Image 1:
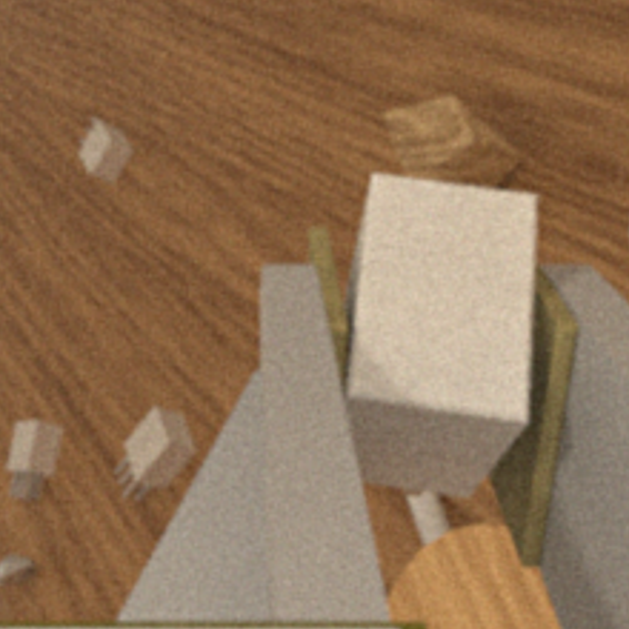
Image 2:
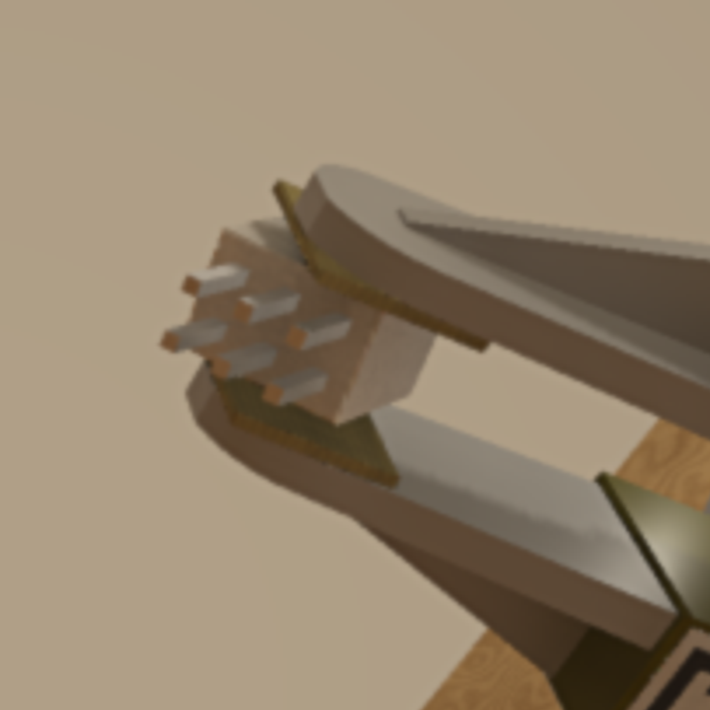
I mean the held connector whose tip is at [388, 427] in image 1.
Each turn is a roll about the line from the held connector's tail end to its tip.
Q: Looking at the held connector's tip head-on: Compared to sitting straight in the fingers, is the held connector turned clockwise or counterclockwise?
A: Counterclockwise

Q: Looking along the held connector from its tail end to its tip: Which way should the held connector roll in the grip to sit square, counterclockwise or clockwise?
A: Counterclockwise

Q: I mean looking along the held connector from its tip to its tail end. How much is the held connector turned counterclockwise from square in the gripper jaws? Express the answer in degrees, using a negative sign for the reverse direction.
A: 9
